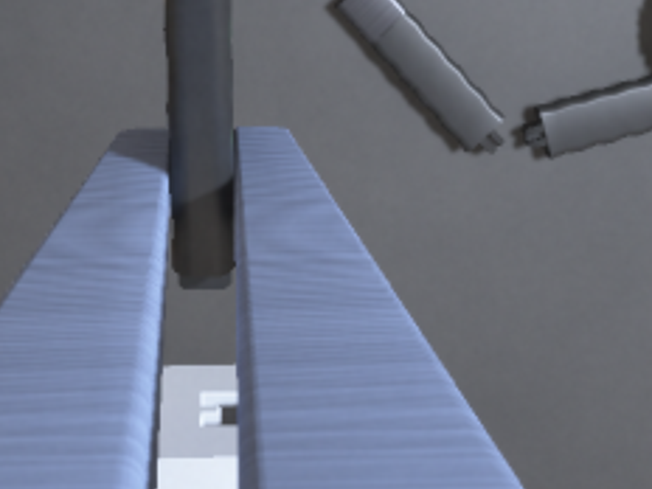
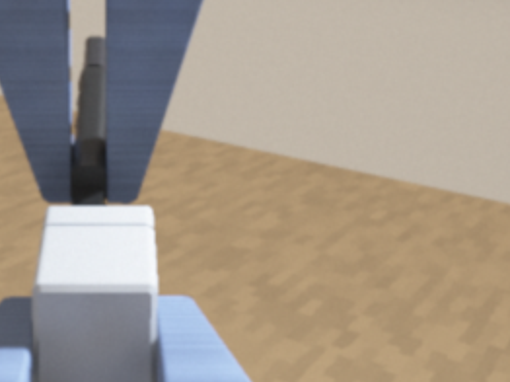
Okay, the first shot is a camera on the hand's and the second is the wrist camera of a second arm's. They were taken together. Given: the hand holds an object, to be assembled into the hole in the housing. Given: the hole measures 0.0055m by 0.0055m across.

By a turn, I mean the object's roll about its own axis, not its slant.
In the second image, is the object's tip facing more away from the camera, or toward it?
Toward
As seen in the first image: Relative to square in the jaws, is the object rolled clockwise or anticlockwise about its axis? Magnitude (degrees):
0°
